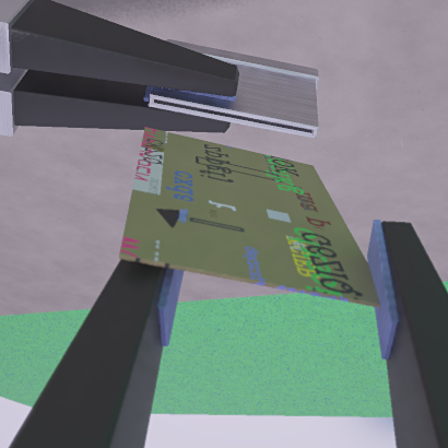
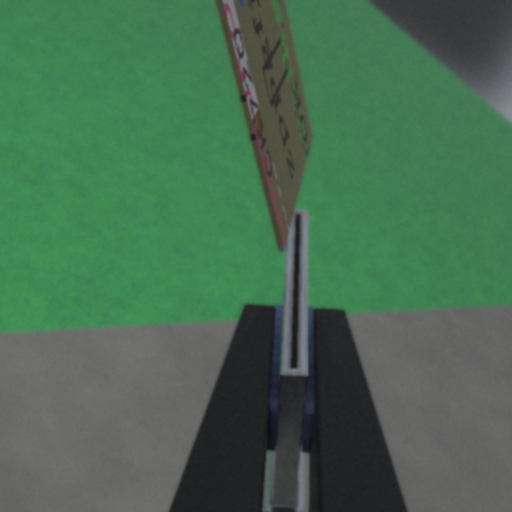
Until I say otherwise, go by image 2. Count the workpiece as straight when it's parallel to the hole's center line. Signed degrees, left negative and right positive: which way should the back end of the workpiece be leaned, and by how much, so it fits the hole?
+15.7°
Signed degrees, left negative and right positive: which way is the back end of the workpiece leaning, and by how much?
-15.7°
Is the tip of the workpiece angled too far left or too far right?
Too far right
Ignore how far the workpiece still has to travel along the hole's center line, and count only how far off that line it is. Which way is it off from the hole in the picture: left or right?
Left
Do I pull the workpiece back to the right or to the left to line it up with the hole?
right
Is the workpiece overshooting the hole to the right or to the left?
left
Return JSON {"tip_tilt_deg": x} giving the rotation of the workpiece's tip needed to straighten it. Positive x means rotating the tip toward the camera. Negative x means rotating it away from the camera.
{"tip_tilt_deg": -5.2}
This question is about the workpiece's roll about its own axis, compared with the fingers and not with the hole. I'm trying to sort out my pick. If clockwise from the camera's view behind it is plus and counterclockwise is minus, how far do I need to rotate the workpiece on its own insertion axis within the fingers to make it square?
-12.8°
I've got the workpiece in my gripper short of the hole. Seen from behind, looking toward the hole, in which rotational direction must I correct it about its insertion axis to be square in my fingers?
Counter-clockwise
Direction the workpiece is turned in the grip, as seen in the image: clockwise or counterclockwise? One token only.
clockwise
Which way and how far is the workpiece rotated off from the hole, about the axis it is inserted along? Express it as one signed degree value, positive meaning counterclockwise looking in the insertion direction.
-4.6°
